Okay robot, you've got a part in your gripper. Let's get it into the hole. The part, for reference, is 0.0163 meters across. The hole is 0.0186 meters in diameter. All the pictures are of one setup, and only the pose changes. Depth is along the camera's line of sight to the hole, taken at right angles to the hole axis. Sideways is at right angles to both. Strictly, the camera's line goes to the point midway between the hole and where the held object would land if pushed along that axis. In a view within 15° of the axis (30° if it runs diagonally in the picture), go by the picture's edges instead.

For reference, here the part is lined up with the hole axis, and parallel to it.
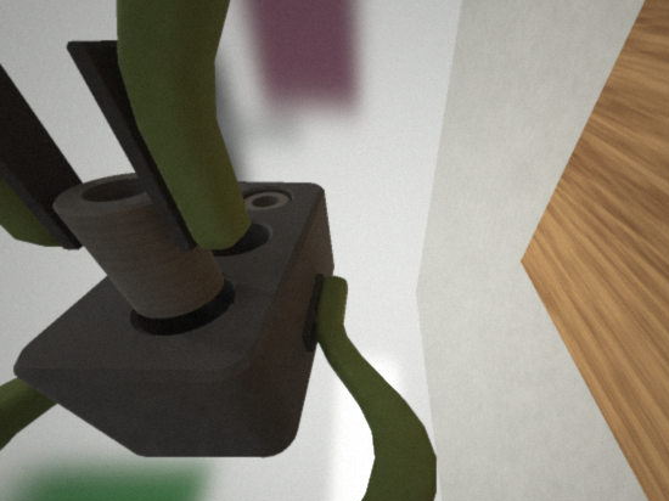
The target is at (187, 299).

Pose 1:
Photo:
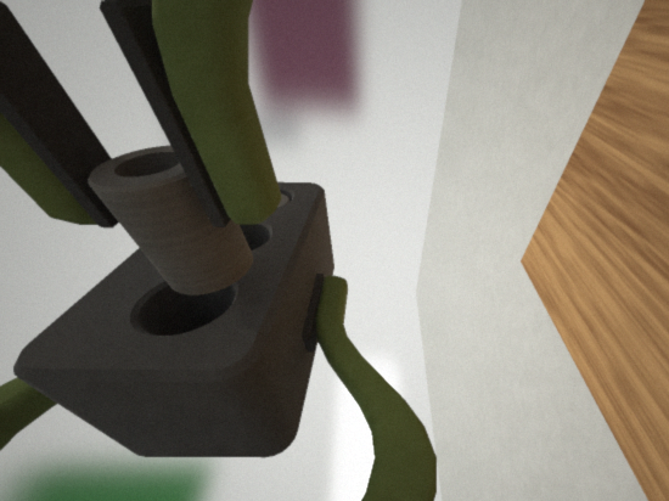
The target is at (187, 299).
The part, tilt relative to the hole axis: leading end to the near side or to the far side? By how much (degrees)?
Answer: 2° to the far side

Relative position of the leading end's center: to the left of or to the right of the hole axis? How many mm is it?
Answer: 7.0 mm right

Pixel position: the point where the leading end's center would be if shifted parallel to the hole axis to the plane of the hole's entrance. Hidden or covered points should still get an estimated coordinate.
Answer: (223, 289)

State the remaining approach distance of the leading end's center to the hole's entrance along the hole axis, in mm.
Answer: 6.3 mm

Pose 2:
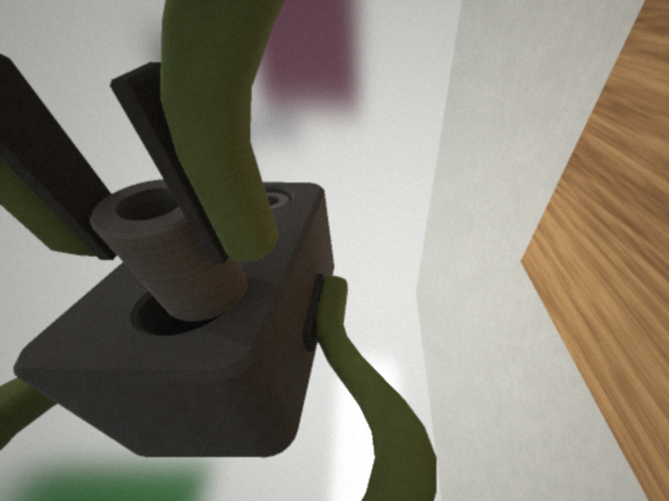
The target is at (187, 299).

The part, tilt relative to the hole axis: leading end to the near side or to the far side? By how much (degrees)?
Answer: 7° to the far side

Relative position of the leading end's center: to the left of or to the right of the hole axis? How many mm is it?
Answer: 4.2 mm right

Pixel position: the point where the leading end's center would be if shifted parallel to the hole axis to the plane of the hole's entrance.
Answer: (209, 294)

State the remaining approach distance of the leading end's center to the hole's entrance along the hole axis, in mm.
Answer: 1.3 mm

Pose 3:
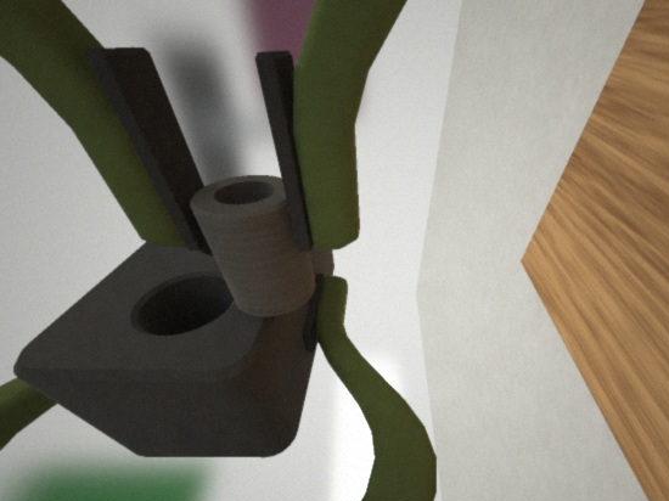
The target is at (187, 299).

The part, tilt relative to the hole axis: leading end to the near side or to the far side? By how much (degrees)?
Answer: 0°

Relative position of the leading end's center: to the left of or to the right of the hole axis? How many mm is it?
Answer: 16.4 mm right

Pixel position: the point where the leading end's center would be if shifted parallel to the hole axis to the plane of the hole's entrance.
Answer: (278, 296)

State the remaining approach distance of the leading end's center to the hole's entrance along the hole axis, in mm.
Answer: 2.2 mm

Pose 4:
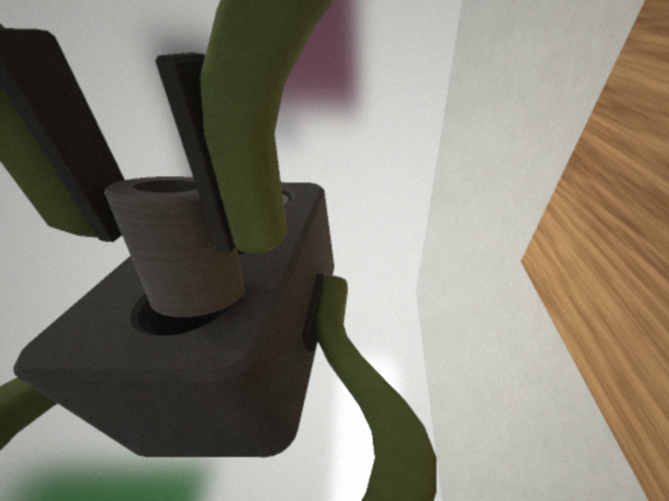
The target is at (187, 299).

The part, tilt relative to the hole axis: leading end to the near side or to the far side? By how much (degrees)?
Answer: 4° to the near side

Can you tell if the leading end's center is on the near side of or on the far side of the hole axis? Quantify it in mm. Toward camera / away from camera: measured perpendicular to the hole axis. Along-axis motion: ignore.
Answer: 3.8 mm to the near side

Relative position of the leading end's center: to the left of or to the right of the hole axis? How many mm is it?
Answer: 2.7 mm right

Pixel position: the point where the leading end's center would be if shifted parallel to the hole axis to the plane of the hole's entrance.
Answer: (206, 303)

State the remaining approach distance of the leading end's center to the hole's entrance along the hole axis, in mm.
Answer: 2.9 mm
